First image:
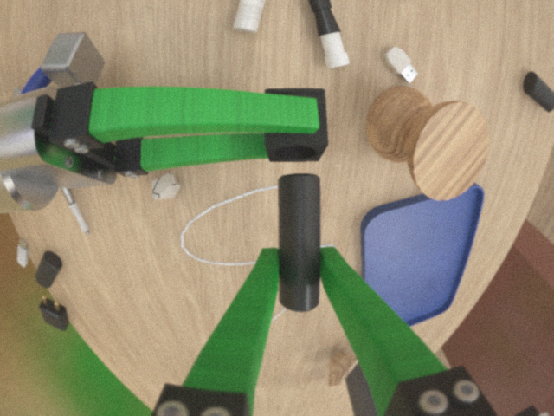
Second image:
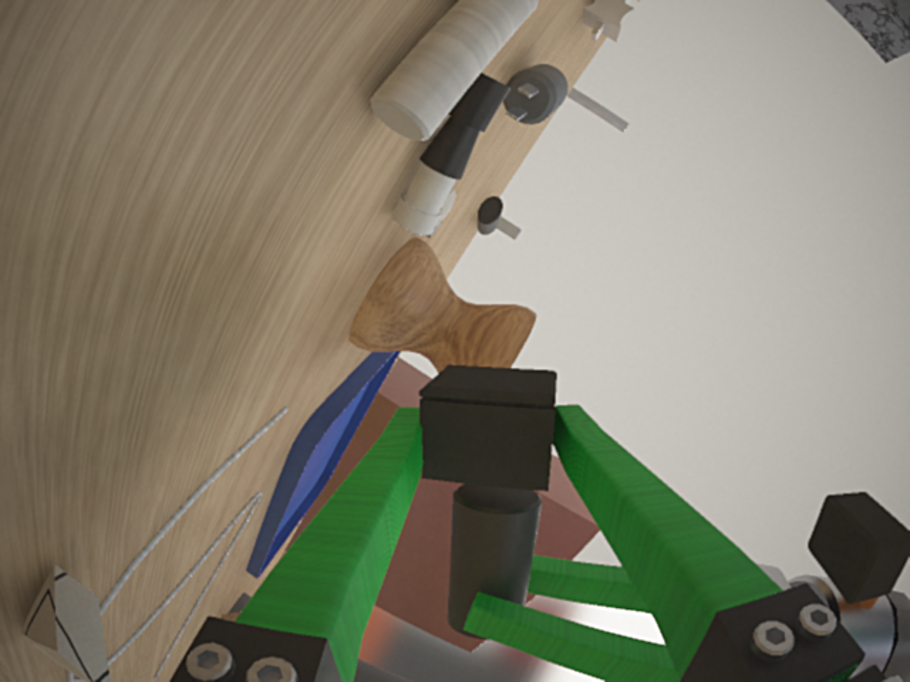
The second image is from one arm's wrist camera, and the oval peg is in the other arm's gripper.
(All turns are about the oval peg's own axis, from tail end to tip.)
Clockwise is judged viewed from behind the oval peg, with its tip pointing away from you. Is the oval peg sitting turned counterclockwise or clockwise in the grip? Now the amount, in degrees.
clockwise, 5°

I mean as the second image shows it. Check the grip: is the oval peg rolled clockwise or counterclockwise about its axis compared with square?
counterclockwise

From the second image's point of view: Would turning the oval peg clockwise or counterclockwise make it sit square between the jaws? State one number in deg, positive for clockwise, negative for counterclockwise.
5

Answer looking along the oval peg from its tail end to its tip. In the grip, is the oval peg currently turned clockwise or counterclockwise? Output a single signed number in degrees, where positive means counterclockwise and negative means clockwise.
-5
